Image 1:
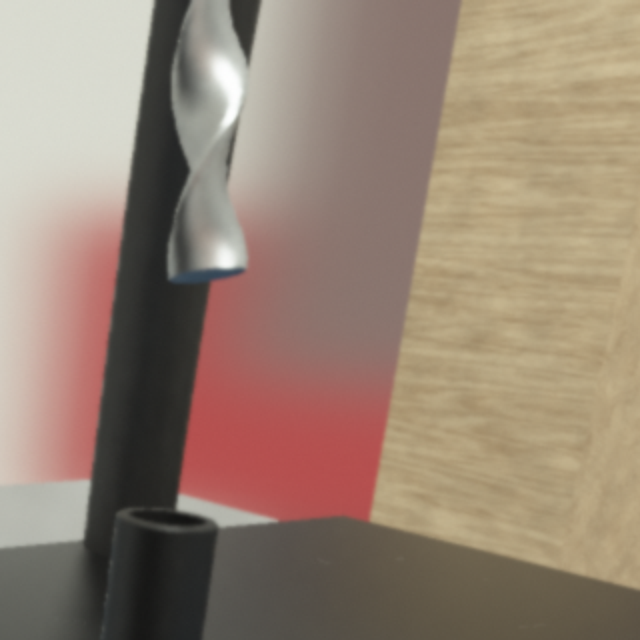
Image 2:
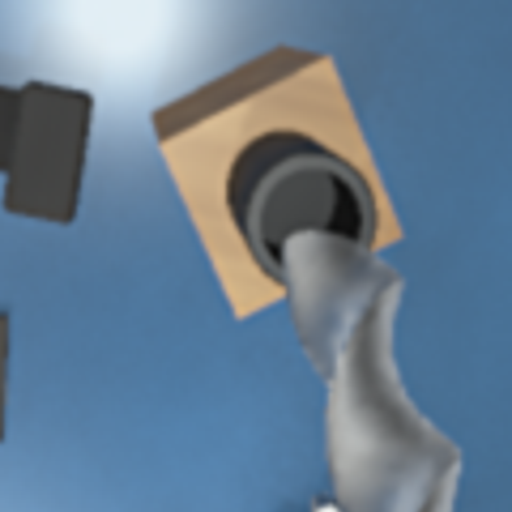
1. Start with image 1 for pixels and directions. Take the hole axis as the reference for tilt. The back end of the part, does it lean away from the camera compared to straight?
Yes
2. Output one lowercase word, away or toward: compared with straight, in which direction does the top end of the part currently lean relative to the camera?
away
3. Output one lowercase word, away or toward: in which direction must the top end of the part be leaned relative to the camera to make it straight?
toward
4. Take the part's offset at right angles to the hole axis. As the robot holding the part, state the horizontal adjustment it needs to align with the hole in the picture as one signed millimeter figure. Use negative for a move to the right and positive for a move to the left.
+1.0 mm
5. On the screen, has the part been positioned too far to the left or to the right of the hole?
It has been positioned too far to the right.
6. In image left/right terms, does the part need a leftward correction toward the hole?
Yes
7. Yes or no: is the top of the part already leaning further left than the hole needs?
yes
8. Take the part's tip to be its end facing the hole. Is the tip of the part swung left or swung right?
It's swung right.
